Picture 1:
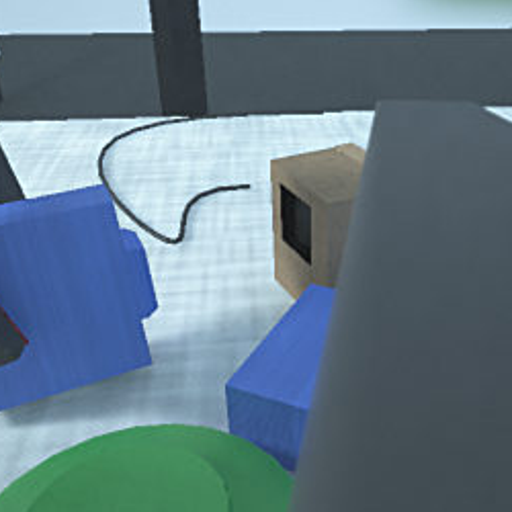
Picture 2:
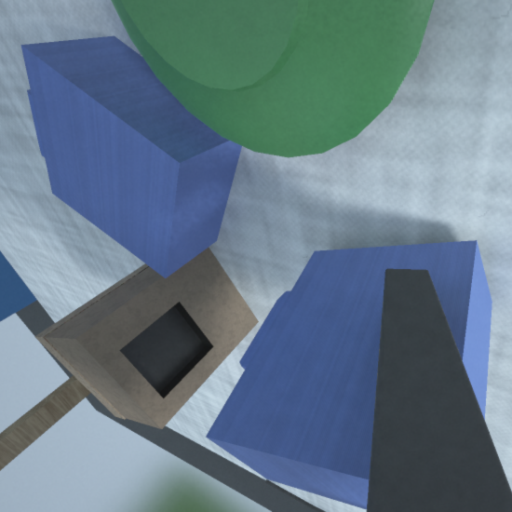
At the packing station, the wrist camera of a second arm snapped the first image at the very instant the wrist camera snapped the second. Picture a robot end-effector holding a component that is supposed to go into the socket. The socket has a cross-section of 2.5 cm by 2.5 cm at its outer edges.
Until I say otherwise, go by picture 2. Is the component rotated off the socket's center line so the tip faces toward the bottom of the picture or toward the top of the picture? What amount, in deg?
1° up
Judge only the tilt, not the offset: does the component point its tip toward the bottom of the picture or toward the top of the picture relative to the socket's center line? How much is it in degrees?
1° up
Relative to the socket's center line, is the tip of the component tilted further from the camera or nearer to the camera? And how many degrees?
7° nearer
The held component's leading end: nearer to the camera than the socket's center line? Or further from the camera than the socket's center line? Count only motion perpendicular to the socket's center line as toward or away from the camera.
further
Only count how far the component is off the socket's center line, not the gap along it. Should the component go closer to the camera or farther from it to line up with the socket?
Closer
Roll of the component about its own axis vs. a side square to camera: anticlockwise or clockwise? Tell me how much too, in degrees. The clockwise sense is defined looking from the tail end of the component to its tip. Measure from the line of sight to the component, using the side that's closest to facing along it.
29° clockwise
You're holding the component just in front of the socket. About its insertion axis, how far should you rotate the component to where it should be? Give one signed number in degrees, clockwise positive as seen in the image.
+10°
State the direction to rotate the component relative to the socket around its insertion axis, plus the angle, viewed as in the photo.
clockwise, 10°
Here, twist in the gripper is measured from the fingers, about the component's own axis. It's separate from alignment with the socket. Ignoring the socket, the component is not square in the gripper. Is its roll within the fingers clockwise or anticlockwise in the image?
Anticlockwise
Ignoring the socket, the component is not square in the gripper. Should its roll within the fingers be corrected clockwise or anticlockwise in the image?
Clockwise
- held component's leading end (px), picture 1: (146, 268)
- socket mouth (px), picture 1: (295, 224)
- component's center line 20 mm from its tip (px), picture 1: (85, 284)
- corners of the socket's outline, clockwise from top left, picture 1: (279, 182), (311, 207), (311, 267), (281, 239)
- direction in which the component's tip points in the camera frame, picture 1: [0.90, -0.24, 0.36]
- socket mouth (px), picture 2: (171, 348)
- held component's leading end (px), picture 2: (277, 349)
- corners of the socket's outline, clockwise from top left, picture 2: (119, 350), (179, 301), (213, 346), (163, 398)
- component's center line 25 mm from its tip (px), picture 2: (348, 355)
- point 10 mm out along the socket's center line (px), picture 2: (186, 349)
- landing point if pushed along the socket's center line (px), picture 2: (175, 343)
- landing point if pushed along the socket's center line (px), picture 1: (296, 229)
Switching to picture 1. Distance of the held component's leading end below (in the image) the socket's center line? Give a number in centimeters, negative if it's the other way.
0.20
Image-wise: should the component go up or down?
Up
